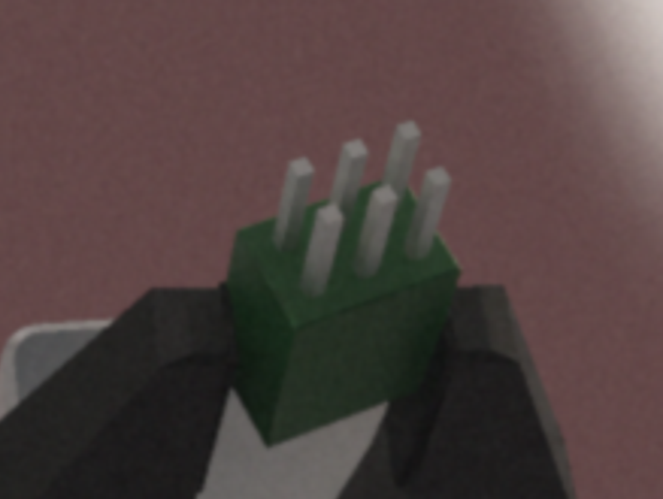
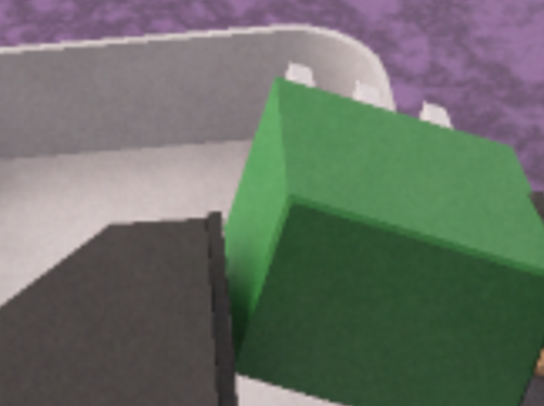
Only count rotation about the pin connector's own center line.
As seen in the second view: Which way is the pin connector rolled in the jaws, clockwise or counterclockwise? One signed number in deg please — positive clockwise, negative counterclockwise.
21

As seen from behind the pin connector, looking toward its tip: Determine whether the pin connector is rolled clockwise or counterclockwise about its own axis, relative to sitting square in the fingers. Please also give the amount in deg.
Clockwise, 21°

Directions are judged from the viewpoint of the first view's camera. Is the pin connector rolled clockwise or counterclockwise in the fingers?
Counterclockwise

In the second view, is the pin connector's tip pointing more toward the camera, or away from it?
Away
